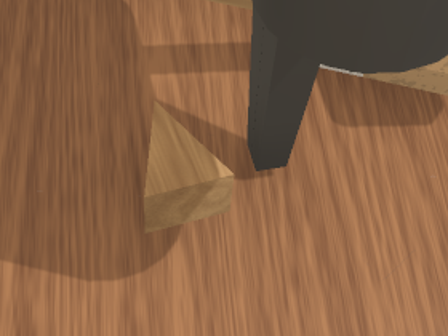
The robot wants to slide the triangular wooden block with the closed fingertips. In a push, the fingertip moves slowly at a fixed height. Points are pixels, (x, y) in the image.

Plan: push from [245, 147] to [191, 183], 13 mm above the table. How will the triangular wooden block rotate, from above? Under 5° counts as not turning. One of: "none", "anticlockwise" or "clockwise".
clockwise
